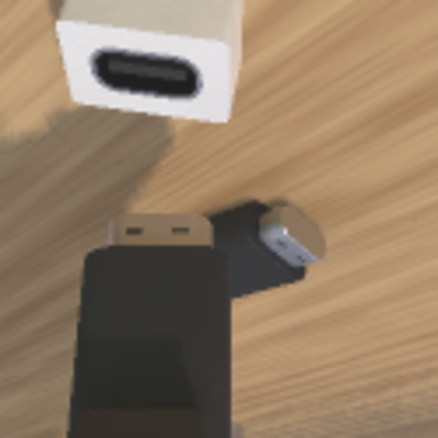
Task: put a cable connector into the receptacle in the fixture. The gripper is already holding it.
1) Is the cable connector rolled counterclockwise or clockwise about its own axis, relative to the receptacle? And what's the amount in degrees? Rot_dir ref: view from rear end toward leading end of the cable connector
Counterclockwise, 2°
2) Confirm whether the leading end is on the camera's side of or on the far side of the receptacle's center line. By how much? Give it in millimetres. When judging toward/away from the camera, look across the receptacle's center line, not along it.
Far side, 6 mm
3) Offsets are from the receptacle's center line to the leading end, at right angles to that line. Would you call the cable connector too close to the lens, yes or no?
No
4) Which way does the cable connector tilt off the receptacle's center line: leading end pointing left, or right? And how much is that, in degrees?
Left, 9°
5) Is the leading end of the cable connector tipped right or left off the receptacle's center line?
Left
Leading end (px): (160, 227)
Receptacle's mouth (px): (146, 74)
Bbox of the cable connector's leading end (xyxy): [109, 213, 211, 240]
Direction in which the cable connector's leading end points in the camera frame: [-0.01, -0.88, 0.48]
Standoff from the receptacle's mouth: 23 mm
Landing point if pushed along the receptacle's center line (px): (188, 114)
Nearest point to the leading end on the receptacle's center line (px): (113, 190)
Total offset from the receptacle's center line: 10 mm
